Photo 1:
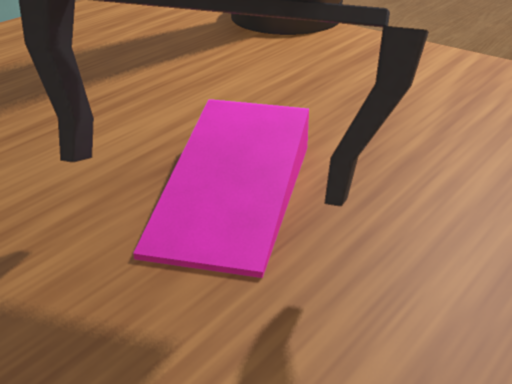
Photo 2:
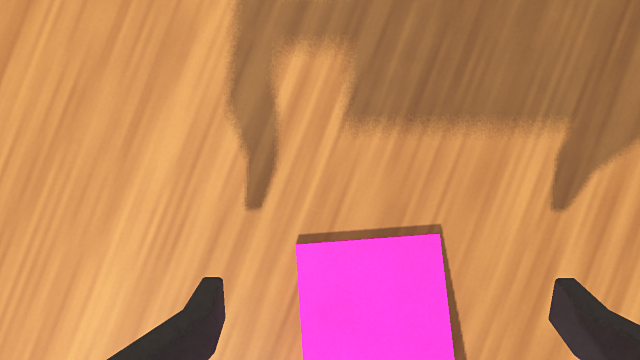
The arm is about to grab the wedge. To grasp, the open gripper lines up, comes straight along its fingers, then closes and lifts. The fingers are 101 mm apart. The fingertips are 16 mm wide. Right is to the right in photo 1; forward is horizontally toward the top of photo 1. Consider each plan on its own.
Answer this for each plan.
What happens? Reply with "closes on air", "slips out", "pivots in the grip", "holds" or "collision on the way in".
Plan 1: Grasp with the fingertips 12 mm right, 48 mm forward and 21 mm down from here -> holds
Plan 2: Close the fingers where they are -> closes on air
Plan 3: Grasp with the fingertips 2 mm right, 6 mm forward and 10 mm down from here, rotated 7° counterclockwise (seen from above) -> closes on air
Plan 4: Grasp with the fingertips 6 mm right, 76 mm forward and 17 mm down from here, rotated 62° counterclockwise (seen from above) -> slips out
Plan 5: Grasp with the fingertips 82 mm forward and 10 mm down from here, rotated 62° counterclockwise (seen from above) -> slips out
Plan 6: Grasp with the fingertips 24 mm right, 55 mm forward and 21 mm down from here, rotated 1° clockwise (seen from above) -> holds
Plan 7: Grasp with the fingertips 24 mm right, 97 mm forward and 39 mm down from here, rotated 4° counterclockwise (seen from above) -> collision on the way in
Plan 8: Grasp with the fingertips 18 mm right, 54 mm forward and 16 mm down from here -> holds
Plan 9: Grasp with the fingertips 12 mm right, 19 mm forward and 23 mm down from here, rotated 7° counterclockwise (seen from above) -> holds
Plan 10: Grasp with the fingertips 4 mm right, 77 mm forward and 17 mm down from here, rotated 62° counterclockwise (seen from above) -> slips out
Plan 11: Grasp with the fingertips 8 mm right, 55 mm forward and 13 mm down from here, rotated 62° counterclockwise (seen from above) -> slips out
